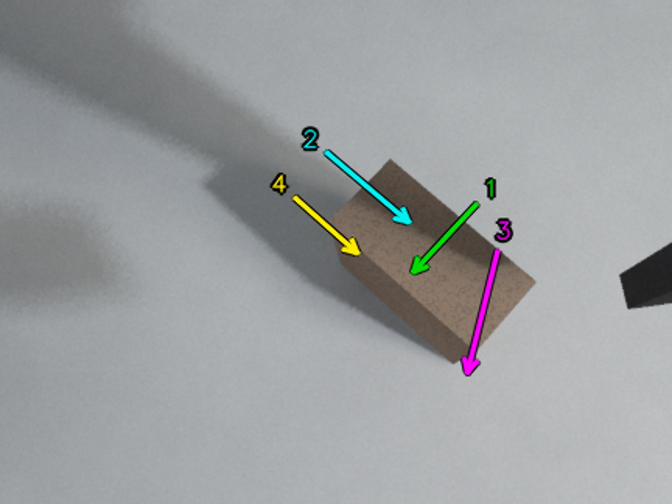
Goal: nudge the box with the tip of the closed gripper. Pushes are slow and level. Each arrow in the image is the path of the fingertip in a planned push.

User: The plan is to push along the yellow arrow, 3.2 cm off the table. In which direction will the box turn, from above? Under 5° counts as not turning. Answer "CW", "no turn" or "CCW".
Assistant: CCW
